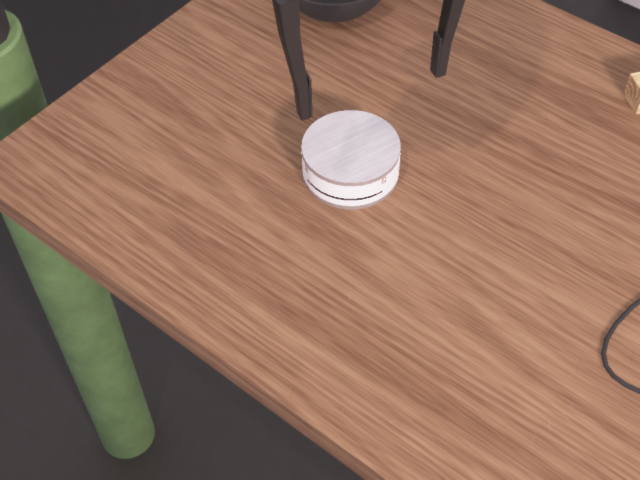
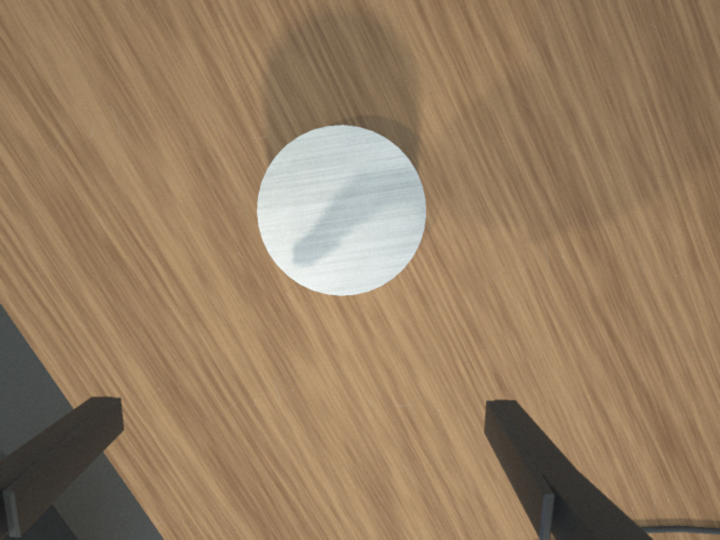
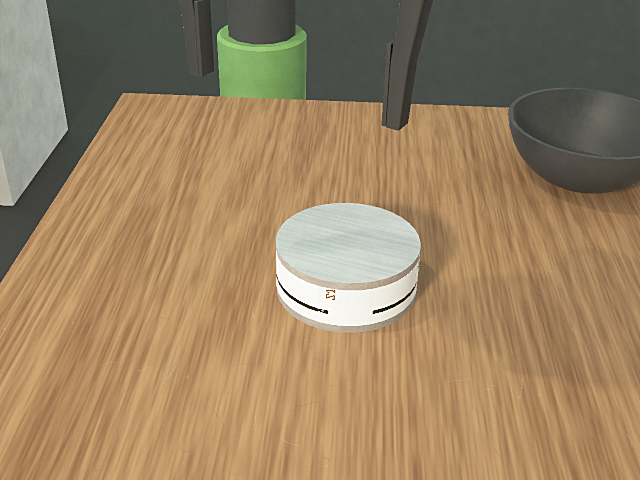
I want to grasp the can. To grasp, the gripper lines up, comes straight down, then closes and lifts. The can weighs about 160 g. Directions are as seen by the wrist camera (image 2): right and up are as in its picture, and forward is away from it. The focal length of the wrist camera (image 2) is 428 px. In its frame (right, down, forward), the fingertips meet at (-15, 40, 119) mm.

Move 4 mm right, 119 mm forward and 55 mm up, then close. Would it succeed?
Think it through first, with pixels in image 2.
Open fingertips: (250, 242) and (430, 244)
Their height above the table: 16 mm
Way in: clear.
The fingers overlap it by 19 mm from their tips.
Width at the pads: 80 mm
Once gripped, the pads press on it about 15° from head-on.
Weight: about 160 g
Center of mass: (342, 211), 18 mm horizontally from the middle of where it's gripped
The pads can hold that.
Answer: Yes
